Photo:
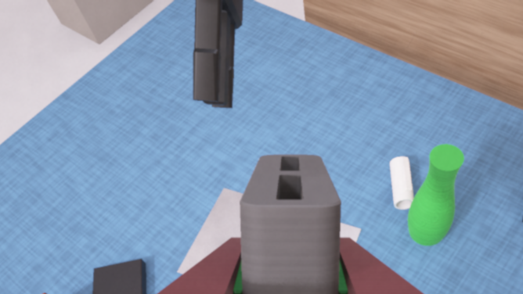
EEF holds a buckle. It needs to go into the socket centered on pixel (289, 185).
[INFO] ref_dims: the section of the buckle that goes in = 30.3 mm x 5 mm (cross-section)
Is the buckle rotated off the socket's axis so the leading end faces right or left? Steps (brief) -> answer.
Leading end at [215, 104]
20 mm back along its center line: [217, 12]
If it were straight, that would be at [211, 10]
The difference has a component of 6.1 px right
At about 4.58 px/mm, that's 6.1 / 4.58 = 1.3 mm
Its tail end leans asin(1.3 / 20) = 4° that way, so its leading end points left
So: Left
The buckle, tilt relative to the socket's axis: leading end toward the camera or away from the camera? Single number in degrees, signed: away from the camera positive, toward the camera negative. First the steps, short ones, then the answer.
If it were straight, the buckle would be seen about 88° from end-on
It's seen about 93° from end-on
Its tail end leans 93 - 88 = 5° away from the camera, so its leading end points toward the camera
So: -5
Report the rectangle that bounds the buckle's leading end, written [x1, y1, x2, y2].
[192, 99, 232, 108]
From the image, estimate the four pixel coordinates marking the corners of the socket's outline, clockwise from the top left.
[279, 174], [300, 174], [303, 199], [275, 199]
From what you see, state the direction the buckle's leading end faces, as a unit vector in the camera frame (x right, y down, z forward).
[-0.06, 0.98, 0.18]
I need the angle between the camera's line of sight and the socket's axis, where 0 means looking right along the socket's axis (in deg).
79
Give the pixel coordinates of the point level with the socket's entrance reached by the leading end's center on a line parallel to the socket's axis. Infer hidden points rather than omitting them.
[218, 186]
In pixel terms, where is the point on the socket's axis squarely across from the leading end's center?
[289, 104]
